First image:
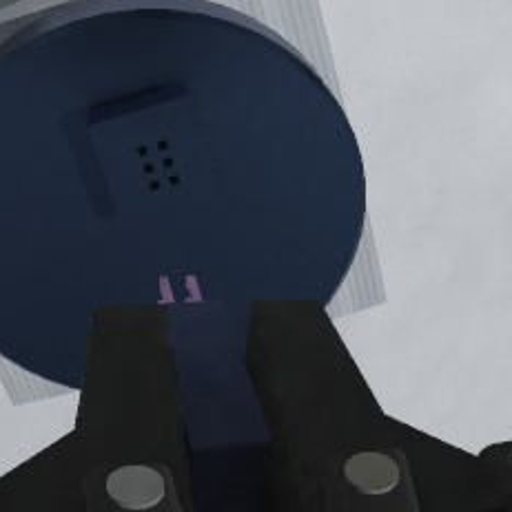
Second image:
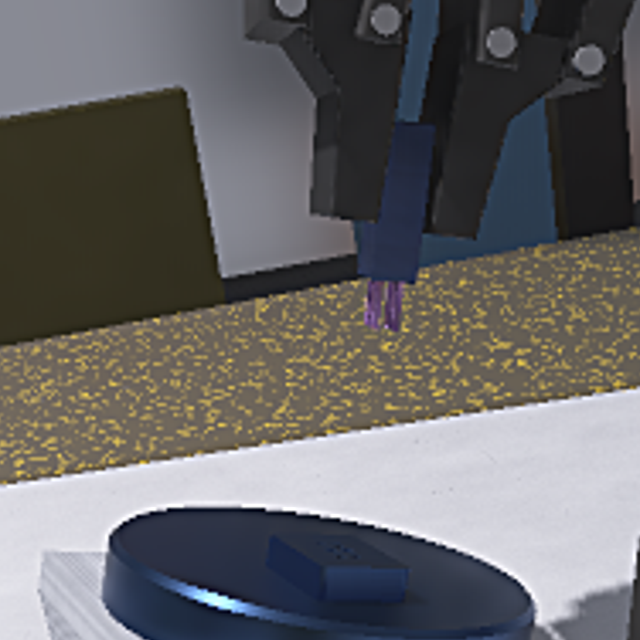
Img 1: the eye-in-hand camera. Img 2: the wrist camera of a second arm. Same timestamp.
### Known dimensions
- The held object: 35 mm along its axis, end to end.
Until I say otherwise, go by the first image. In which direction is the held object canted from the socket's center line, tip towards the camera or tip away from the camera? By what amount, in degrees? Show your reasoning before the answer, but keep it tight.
If it were straight, the held object would be seen about 35° from end-on
It's seen about 34° from end-on
Its tail end leans 35 - 34 = 1° towards the camera, so its tip points away from the camera
=> 1° away
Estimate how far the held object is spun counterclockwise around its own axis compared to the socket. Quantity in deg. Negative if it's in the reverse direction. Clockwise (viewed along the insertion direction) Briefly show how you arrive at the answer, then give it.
Across its tip, its midline runs from (158, 303) to (192, 301)
Matched to the socket, that would run from (158, 307) to (192, 297)
So it's rolled about 18° clockwise
=> -18
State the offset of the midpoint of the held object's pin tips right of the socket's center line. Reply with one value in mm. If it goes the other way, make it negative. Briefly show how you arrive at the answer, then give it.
Tip at (175, 302), socket at (158, 166)
Gap along the axis ≈ 40.9 mm
Pushed straight in, it lands at (154, 167)
Its miss has a component of 3.9 px left
Scale that way ≈ 5.89 px/mm
Offset = 3.9 / 5.89 = 0.7 mm
=> -0.7
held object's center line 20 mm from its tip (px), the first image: (202, 396)
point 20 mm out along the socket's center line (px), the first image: (167, 223)
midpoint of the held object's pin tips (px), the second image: (380, 327)
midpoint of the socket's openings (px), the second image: (338, 550)
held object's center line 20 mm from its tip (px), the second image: (394, 212)
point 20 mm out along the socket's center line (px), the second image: (357, 443)
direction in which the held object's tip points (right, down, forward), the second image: [-0.10, 0.97, 0.23]
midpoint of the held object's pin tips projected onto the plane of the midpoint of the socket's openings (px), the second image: (341, 550)
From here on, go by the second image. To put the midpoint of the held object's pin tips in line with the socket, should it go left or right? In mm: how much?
0.6 mm left
